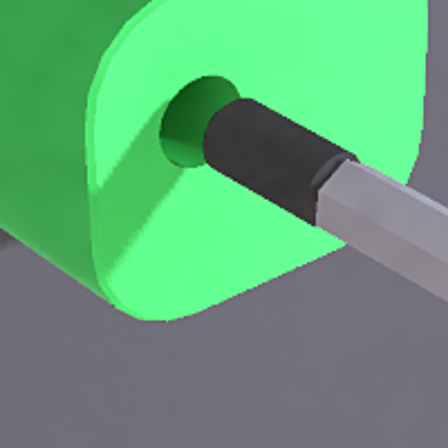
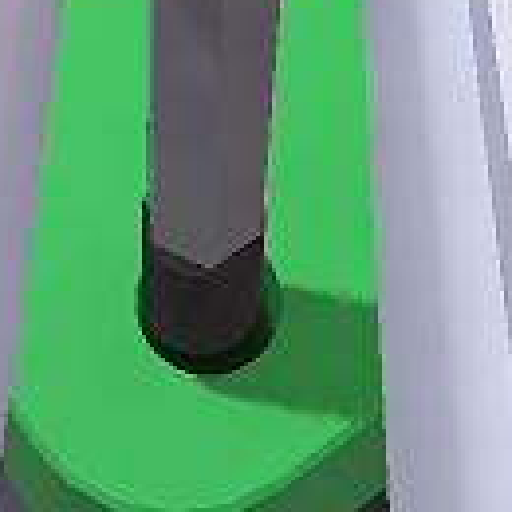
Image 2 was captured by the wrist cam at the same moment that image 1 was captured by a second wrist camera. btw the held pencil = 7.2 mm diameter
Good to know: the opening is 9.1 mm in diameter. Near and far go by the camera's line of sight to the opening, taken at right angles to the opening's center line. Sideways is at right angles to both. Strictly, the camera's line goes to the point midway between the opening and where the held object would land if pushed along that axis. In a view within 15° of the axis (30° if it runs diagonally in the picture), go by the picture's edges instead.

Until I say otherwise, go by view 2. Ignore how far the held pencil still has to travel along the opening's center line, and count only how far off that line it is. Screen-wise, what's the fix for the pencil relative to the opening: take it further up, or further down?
Take it further up on the screen.

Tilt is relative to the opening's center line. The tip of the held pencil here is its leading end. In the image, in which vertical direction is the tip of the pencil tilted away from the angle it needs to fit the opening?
Down
